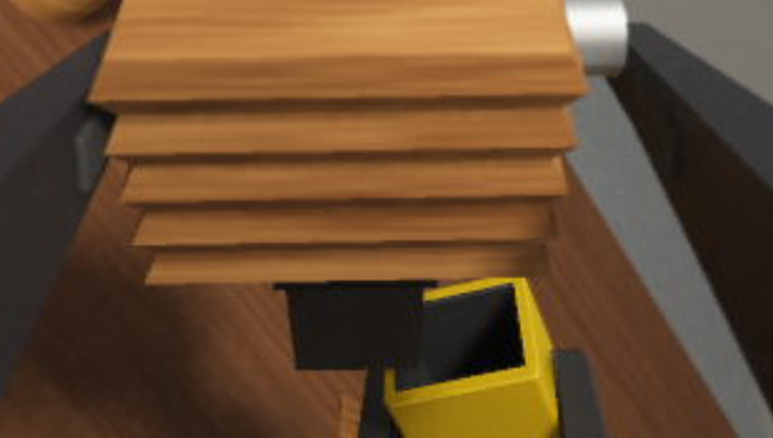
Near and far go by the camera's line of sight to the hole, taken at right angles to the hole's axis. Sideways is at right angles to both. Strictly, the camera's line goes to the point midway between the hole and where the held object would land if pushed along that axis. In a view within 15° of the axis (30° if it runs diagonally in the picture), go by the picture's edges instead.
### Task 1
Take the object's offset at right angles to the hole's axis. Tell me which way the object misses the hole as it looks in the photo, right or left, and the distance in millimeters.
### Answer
Left, 15.6 millimeters
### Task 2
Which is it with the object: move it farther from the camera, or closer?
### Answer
Move it closer to the camera, 7.2 mm.
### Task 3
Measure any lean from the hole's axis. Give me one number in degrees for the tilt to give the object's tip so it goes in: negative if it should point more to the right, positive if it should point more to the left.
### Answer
-13°
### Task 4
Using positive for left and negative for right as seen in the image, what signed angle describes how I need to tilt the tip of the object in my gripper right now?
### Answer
-13°
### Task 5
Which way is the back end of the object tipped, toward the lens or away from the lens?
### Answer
Toward the lens
